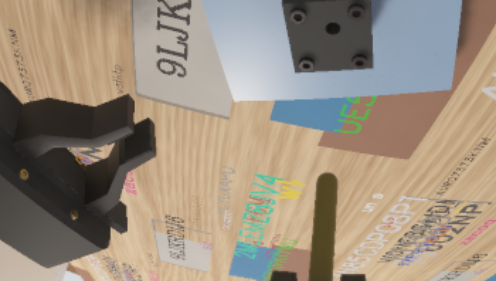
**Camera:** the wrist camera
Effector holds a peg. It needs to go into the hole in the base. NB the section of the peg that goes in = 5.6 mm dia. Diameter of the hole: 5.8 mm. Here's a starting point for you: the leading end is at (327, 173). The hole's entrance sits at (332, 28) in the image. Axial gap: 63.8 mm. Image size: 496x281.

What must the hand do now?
Swing the peg's back end 7° towards the camera, pivoting on its leading end. Shift the peg 0.1 cm away from the camera. Then guide it straight in.

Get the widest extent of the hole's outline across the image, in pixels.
15 px

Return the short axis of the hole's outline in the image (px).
12 px

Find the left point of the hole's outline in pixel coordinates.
(325, 28)

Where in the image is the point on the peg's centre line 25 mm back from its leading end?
(321, 264)

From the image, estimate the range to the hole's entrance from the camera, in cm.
15.7 cm

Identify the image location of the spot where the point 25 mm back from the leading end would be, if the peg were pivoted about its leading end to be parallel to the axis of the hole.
(324, 260)

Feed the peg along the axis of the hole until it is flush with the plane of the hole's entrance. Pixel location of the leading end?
(331, 27)

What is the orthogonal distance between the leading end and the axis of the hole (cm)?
0.1 cm
